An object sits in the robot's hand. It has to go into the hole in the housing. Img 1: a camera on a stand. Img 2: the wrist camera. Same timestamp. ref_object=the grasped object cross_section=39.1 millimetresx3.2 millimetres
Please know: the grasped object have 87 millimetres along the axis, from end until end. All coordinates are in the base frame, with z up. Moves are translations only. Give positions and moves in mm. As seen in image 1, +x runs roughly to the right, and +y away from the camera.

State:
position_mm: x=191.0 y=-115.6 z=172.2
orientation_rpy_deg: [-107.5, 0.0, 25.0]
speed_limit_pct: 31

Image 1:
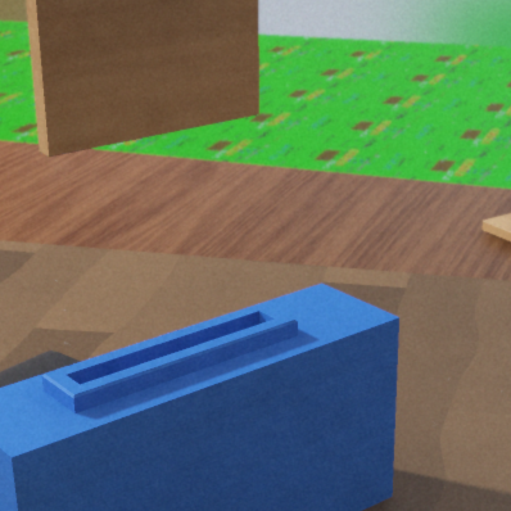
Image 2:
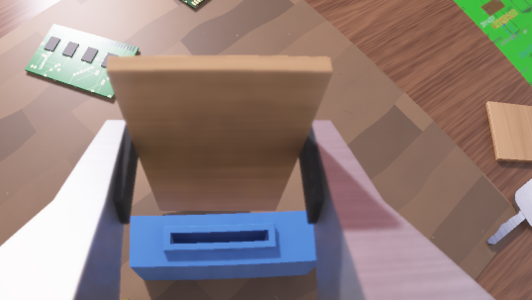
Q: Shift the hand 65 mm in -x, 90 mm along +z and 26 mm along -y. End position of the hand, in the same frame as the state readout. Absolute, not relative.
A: x=126.0 y=-141.6 z=262.2

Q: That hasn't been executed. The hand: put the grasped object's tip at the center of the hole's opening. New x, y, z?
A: x=192.4 y=-116.9 z=135.2

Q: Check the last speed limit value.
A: 31%
